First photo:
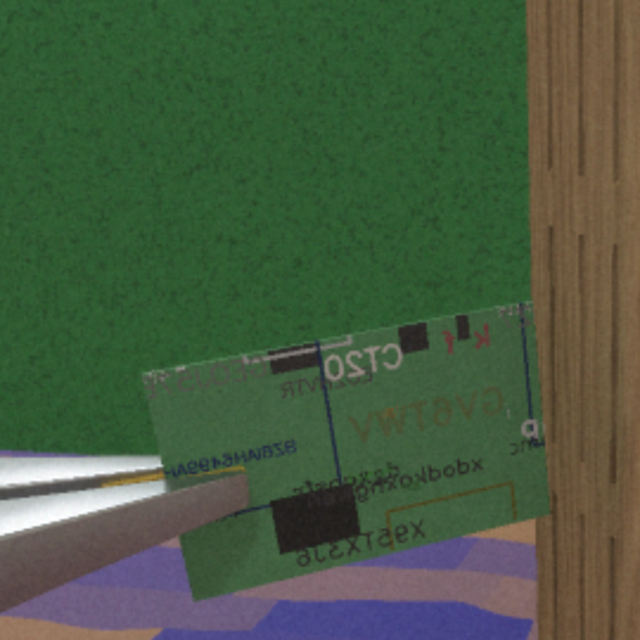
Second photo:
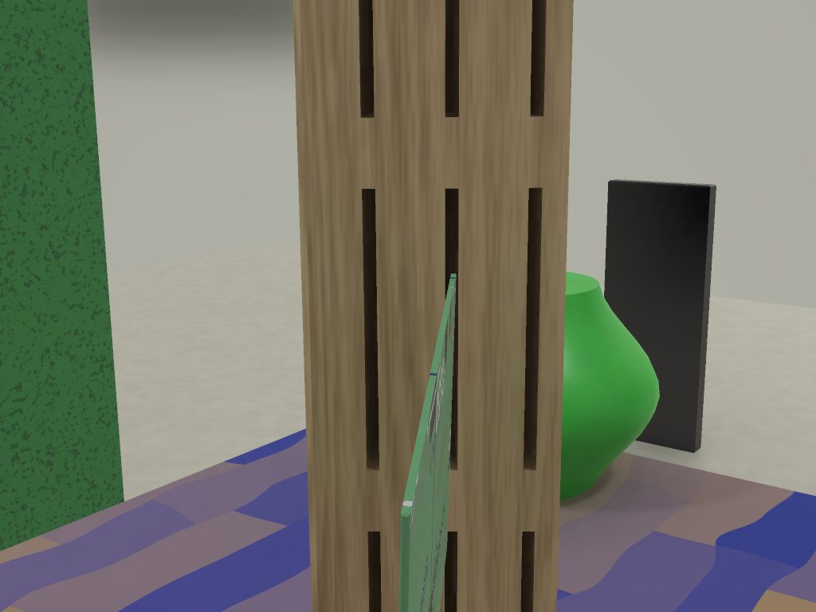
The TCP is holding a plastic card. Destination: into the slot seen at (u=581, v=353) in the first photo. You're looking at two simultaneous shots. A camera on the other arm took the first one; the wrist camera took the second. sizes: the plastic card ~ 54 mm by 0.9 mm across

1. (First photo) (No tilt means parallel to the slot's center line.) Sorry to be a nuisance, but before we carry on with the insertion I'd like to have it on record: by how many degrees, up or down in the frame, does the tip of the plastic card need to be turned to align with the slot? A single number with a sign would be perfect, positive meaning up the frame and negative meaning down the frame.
-3°

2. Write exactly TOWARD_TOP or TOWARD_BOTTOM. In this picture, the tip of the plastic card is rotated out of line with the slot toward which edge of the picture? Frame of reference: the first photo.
TOWARD_TOP

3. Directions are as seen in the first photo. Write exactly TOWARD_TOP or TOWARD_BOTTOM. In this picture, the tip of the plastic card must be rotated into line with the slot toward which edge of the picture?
TOWARD_BOTTOM

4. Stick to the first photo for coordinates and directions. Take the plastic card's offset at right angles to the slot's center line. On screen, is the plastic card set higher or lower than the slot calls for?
lower

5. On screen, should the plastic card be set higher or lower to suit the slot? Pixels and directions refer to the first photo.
higher

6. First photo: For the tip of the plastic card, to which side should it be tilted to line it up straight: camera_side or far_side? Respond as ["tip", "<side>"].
["tip", "far_side"]

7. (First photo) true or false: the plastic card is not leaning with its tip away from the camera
true

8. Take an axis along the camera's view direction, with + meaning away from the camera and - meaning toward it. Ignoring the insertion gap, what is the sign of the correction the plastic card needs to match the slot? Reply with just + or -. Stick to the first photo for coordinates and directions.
-

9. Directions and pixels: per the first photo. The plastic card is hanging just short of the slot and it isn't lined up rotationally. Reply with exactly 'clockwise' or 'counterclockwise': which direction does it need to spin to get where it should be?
counterclockwise
